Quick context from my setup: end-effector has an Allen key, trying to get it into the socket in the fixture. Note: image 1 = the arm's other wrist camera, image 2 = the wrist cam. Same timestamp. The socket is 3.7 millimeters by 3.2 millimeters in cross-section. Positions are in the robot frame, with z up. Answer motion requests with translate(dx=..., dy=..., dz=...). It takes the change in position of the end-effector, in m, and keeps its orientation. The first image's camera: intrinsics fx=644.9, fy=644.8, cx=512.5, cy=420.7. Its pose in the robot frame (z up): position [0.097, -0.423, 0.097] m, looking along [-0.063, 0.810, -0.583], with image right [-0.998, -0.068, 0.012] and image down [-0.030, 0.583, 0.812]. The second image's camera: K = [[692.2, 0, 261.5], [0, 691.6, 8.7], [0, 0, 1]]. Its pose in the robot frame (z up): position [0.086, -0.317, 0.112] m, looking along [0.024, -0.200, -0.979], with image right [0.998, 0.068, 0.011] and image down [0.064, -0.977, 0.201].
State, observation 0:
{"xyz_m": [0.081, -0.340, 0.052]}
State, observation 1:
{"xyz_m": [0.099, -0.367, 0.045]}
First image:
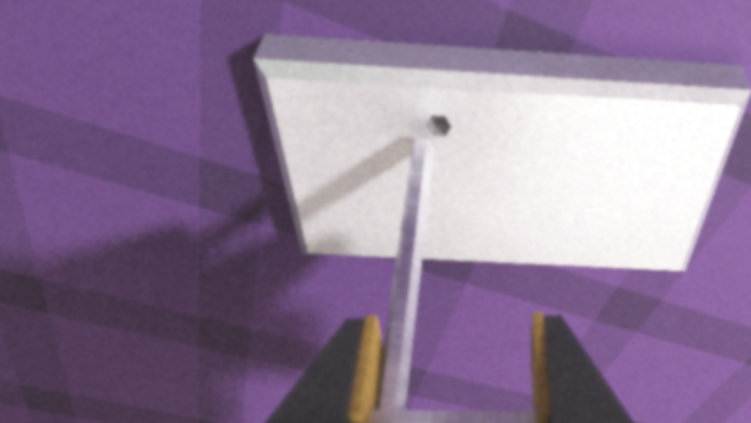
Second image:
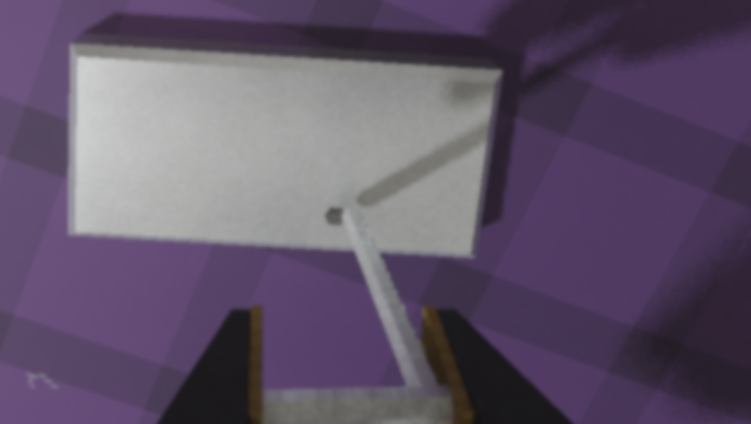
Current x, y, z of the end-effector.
[0.099, -0.367, 0.045]
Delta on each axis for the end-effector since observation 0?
[0.018, -0.027, -0.007]
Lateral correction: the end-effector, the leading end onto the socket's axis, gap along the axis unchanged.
translate(dx=-0.002, dy=-0.002, dz=0.000)
